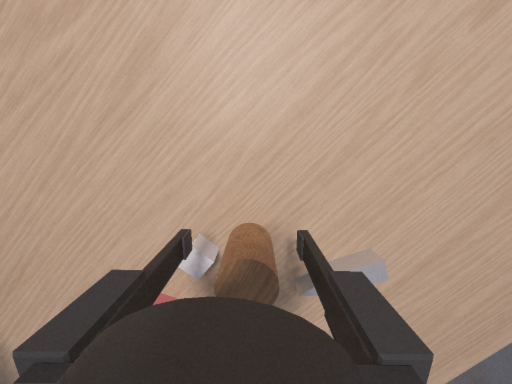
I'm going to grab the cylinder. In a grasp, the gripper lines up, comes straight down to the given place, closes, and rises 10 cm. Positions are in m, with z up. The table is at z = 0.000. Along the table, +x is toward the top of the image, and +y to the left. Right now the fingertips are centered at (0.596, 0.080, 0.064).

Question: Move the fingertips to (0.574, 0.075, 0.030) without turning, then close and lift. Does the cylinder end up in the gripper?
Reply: Yes.

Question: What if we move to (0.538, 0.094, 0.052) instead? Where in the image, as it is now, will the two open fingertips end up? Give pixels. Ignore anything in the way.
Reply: (186, 287) and (277, 288)

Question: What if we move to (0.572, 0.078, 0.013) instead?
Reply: (210, 238) and (288, 239)

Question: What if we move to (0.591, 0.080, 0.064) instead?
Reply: (192, 245) and (296, 246)

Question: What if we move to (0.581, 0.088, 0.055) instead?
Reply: (188, 249) and (285, 250)
